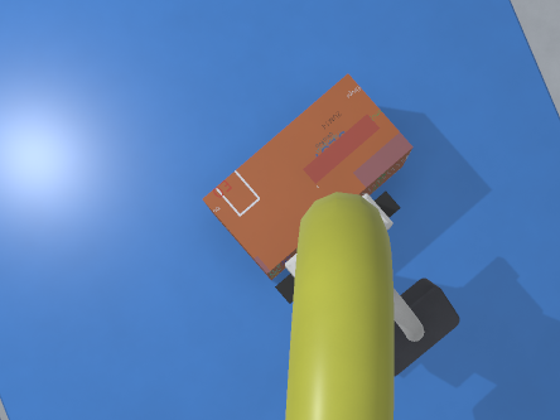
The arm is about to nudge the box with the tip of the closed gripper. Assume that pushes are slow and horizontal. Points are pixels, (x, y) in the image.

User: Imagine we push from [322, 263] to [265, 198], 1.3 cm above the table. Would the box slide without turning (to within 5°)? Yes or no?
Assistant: No
